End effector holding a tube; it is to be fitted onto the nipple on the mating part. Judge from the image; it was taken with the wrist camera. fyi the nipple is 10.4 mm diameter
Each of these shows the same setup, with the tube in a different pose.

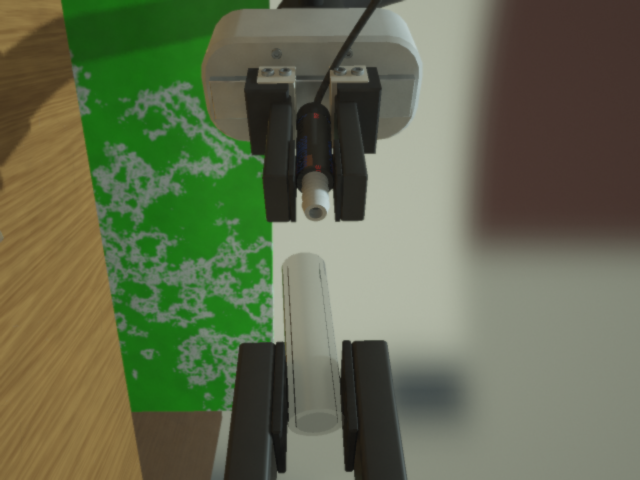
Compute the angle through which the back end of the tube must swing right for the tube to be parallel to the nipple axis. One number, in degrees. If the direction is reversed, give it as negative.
-4

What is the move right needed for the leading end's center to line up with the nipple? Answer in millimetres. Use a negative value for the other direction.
4

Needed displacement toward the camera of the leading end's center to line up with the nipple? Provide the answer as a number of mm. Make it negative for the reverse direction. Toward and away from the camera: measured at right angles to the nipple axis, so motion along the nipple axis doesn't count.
4

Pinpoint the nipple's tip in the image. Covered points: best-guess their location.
(315, 213)

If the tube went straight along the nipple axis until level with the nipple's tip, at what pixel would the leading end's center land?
(303, 221)

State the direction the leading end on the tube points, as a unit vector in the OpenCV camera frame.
[-0.09, -0.69, 0.72]

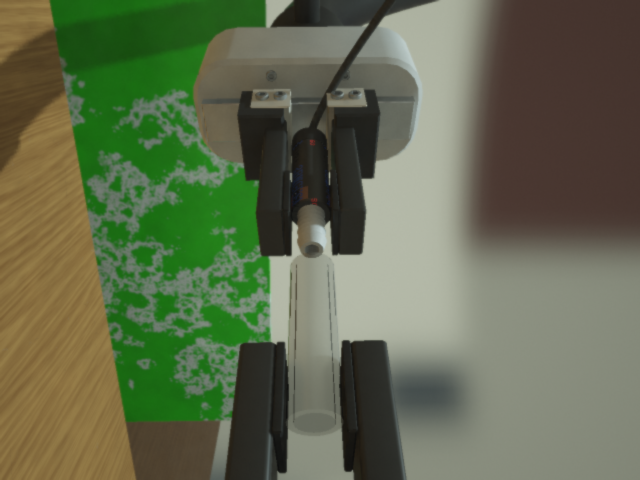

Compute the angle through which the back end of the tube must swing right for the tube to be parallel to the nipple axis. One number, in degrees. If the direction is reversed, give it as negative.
0

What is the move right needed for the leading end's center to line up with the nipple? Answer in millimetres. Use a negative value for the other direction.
0

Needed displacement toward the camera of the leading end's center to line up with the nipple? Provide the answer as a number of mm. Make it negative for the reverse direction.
0

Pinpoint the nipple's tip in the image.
(311, 250)

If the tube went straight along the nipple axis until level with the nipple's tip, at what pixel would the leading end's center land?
(311, 249)

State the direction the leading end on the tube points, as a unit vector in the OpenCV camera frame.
[-0.02, -0.69, 0.73]
